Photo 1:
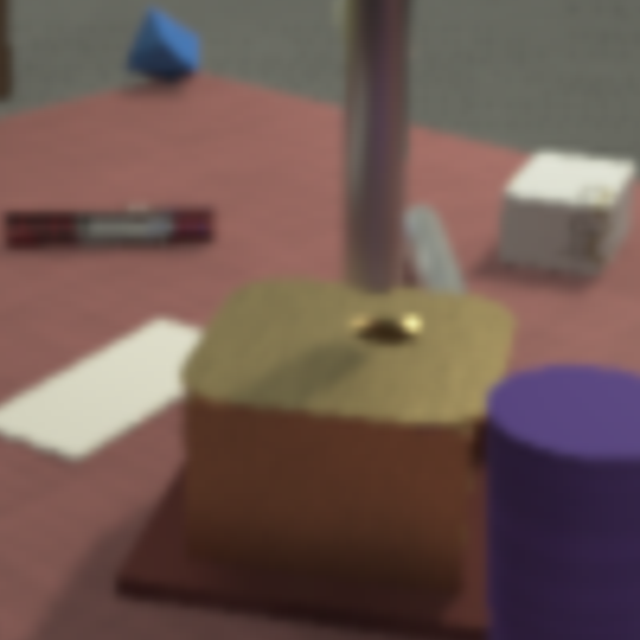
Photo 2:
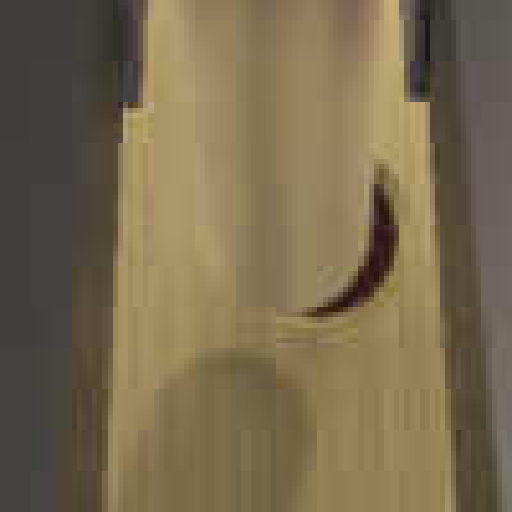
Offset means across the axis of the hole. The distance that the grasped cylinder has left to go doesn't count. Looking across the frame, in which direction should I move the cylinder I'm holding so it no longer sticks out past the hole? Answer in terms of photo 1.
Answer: To the right.
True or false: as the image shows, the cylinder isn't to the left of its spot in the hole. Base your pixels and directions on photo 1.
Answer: False
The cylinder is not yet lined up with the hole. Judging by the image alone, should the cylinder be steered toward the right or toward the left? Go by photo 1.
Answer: Toward the right
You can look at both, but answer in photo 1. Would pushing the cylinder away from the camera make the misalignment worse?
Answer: No
